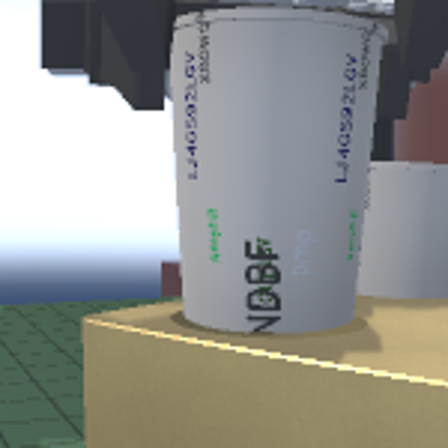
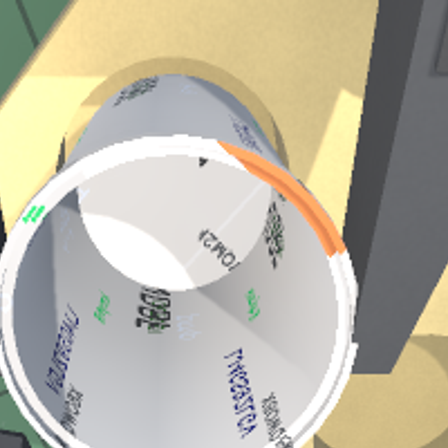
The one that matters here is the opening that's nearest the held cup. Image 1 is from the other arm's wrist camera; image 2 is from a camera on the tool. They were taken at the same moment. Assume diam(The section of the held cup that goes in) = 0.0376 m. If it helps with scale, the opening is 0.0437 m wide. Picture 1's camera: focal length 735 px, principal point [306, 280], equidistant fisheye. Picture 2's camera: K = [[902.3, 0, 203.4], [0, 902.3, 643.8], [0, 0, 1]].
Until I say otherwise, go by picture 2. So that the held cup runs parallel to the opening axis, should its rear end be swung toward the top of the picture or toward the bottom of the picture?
up

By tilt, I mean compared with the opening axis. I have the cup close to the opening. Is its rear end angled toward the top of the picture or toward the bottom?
Bottom

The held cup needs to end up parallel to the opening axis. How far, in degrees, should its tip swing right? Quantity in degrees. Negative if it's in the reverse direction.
-1

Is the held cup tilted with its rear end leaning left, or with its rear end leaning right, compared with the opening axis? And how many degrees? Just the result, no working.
1° left
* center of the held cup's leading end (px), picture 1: [268, 314]
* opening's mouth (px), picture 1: [269, 318]
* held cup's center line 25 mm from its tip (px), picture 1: [271, 201]
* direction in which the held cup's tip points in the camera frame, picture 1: [-0.03, 0.99, 0.15]
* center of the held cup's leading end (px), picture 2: [174, 191]
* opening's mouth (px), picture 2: [173, 195]
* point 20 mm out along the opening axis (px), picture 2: [176, 228]
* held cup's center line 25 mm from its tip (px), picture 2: [175, 240]
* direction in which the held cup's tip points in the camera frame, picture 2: [-0.03, -0.68, 0.73]
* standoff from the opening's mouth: 0.8 mm
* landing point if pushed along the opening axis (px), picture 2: [174, 190]
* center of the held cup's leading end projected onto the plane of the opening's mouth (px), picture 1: [268, 318]
